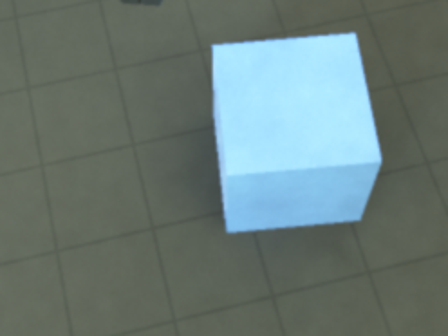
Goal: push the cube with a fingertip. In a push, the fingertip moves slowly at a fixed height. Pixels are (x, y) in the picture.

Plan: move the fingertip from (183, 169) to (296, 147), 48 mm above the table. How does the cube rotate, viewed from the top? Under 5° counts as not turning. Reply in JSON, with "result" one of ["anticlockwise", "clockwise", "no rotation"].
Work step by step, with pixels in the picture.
In the picture, it goes mostly right.
The center of mass is at (288, 136). Projected to the push's height, it's at (291, 116).
The push's line passes below the center of mass.
Pushing right, below the center of mass, turns it counterclockwise.
Answer: {"result": "anticlockwise"}
